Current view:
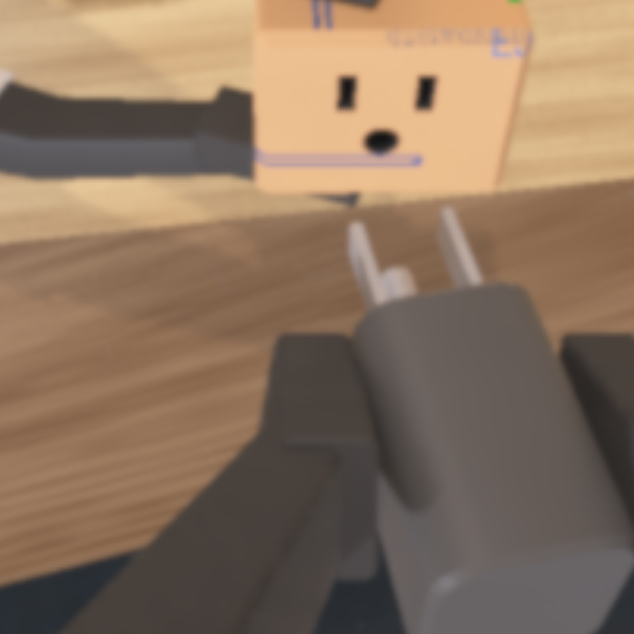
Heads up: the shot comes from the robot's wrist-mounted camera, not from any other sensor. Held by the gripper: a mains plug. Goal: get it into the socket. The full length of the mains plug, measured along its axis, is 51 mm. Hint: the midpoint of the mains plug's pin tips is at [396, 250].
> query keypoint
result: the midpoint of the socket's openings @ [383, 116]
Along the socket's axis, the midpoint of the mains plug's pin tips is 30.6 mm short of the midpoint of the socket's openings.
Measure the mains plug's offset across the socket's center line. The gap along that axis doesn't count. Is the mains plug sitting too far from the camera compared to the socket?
No
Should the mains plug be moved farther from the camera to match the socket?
Yes
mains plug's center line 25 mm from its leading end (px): [451, 405]
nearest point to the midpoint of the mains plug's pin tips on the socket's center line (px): [401, 264]
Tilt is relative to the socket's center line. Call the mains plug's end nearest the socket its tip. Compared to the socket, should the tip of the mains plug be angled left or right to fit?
Right.
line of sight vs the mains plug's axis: 55 degrees
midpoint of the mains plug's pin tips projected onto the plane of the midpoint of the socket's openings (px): [379, 103]
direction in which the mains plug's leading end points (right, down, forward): [-0.18, -0.70, 0.69]
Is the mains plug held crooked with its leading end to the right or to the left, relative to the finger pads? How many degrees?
11 degrees left
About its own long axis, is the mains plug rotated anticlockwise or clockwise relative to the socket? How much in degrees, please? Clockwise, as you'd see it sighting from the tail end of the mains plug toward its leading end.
1 degree anticlockwise
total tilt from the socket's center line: 11 degrees
